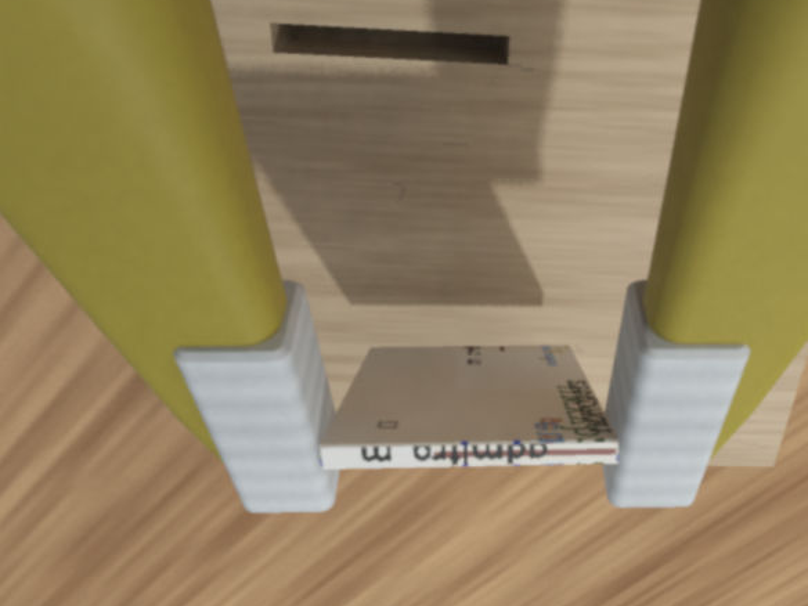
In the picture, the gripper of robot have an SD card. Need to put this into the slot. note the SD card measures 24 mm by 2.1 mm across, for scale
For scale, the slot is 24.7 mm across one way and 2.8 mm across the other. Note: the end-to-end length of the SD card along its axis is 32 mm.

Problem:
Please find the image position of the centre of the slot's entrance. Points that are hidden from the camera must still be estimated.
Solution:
(391, 44)

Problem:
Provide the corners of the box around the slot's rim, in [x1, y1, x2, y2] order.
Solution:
[269, 22, 509, 65]

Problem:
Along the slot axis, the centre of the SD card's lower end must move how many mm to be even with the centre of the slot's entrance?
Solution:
Hard to tell when looking along the axis: probably 4 to 15 mm. A side view would help.

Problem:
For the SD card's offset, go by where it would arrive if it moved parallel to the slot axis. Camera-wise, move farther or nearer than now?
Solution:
Nearer

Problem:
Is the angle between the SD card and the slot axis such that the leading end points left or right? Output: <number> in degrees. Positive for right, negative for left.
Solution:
+2.0

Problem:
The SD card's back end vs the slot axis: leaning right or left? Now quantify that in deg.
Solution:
left, 2.0°

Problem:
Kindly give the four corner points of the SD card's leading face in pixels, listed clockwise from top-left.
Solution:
(371, 346), (569, 344), (568, 361), (372, 363)

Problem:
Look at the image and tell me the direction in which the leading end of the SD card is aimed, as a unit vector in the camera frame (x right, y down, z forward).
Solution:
[-0.06, -0.32, 0.94]

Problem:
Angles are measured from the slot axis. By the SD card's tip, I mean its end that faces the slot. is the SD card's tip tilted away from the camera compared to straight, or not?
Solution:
yes

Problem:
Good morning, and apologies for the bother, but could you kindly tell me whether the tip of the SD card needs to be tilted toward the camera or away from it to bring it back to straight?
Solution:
Toward

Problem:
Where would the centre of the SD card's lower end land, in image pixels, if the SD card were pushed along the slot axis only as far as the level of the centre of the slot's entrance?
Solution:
(471, 328)

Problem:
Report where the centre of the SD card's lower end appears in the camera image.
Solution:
(470, 353)

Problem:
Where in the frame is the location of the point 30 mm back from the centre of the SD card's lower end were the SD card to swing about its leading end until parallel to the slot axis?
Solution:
(466, 518)

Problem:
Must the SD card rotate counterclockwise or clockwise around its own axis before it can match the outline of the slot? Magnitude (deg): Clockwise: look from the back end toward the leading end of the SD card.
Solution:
clockwise, 2.2°

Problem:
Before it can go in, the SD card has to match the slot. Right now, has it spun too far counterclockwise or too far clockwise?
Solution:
counterclockwise
